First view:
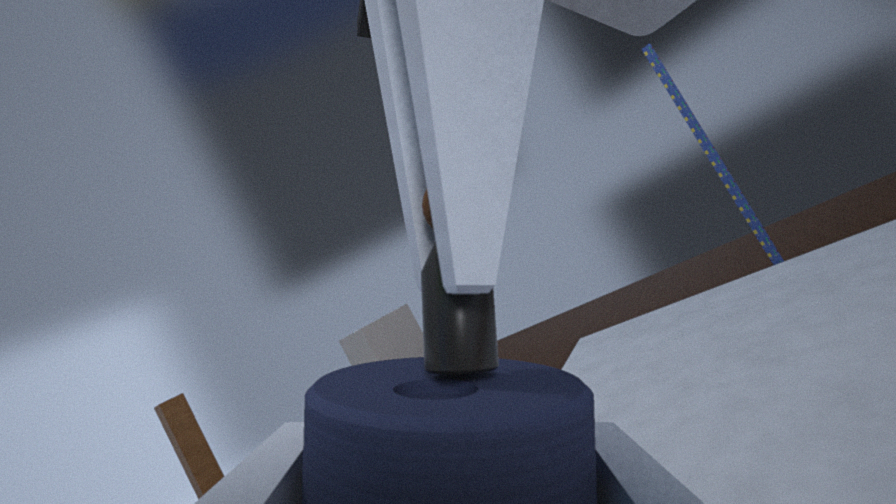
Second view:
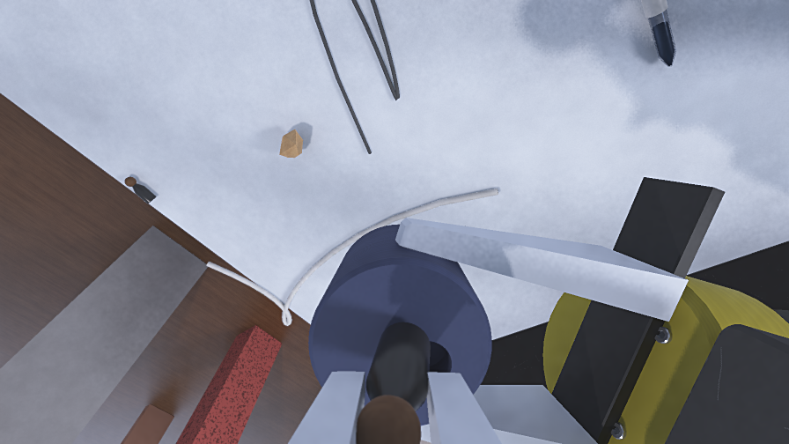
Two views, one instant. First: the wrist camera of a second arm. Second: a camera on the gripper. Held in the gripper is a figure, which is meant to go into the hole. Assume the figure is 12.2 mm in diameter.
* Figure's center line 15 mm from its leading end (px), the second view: (397, 383)
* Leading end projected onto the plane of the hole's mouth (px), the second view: (404, 342)
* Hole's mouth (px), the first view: (435, 388)
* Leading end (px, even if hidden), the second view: (404, 345)
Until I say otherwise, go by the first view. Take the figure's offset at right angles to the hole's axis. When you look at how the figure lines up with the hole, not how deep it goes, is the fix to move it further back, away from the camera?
No
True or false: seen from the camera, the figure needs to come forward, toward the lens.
True
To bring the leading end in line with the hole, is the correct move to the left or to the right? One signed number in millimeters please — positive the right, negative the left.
-4
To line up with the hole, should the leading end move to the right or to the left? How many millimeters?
4 mm left
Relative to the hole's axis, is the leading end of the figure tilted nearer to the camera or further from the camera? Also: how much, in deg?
6° nearer
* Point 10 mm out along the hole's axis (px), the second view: (429, 389)
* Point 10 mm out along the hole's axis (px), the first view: (436, 319)
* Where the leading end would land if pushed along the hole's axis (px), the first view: (461, 378)
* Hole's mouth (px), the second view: (426, 364)
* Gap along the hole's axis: 1 mm
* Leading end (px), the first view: (461, 370)
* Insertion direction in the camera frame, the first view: [0.00, 1.00, -0.08]
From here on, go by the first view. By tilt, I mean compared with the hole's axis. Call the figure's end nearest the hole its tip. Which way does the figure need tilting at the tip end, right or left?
Left
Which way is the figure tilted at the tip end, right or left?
Right
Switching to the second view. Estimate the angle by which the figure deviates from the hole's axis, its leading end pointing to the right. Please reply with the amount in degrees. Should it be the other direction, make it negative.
7
